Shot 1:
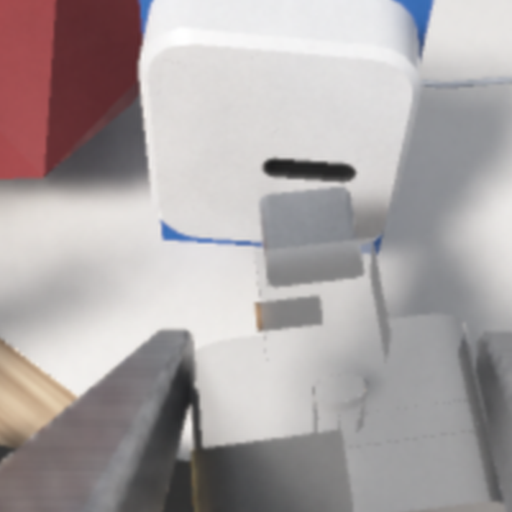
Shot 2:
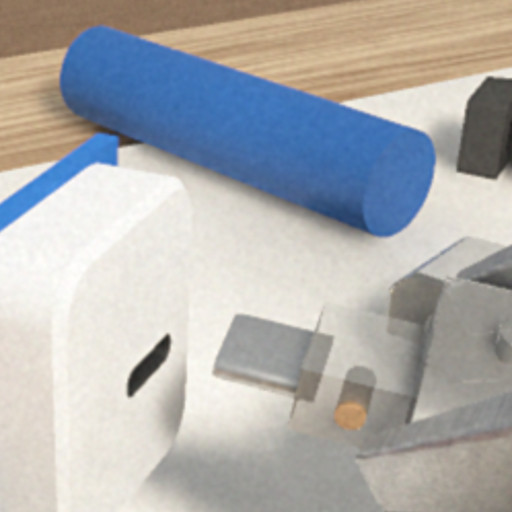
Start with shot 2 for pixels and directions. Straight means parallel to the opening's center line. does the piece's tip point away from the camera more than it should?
no

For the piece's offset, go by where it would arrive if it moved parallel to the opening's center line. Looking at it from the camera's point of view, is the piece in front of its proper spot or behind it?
front

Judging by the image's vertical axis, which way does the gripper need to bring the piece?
Down

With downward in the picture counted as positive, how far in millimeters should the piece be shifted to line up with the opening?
+6.6 mm
